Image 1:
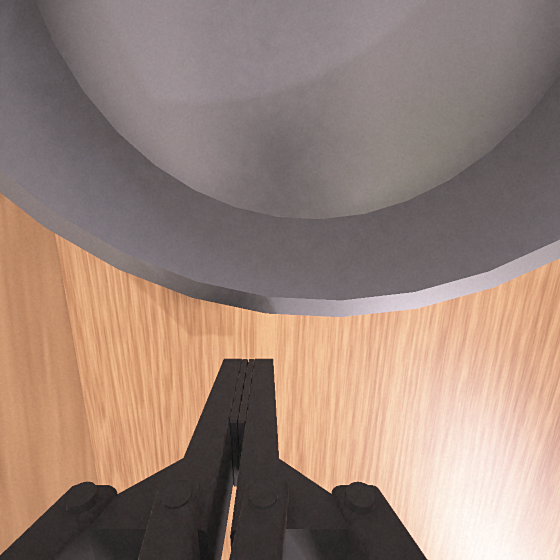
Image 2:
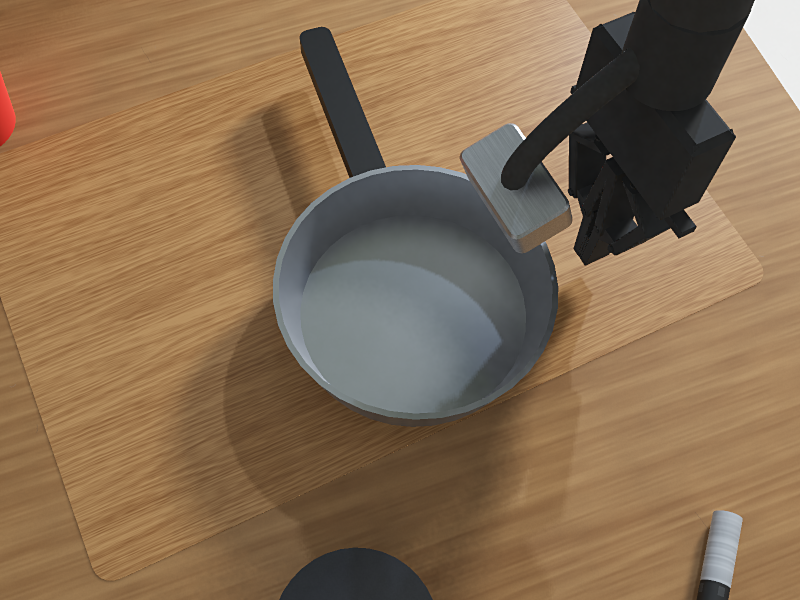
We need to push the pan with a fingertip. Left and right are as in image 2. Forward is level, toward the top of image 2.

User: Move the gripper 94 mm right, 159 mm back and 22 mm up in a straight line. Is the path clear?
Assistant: Yes
